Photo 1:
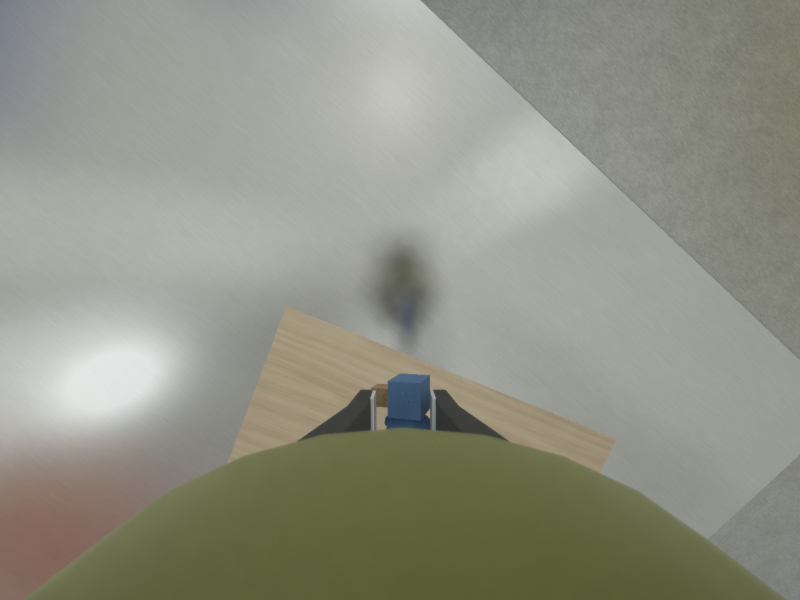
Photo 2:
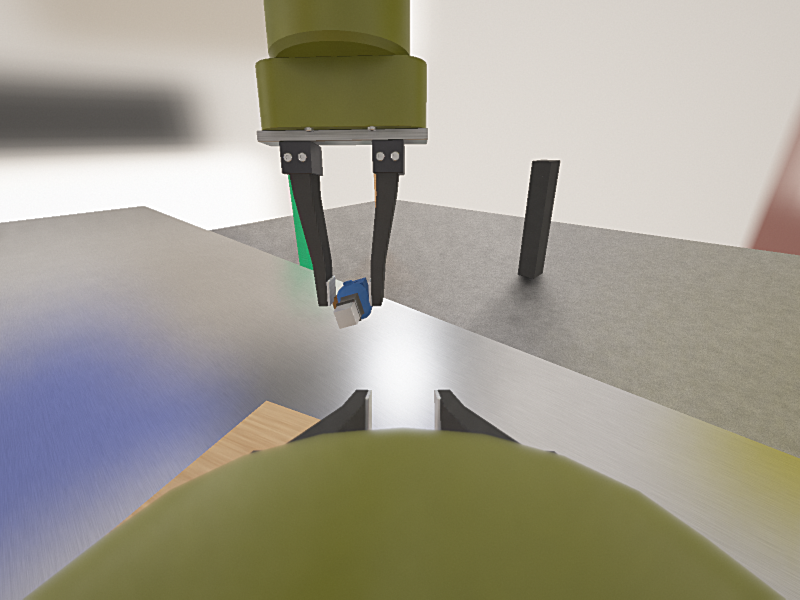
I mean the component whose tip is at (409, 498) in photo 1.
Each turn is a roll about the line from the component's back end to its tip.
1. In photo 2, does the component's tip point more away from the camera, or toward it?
Toward
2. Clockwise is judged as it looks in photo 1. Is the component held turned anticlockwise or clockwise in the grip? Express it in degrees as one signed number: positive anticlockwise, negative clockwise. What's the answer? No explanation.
-16
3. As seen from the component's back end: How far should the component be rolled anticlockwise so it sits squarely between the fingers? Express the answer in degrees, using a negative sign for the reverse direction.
16
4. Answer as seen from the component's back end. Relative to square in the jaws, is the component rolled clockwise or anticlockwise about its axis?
Clockwise
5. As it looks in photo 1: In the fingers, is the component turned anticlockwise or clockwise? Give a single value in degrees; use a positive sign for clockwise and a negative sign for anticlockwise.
16
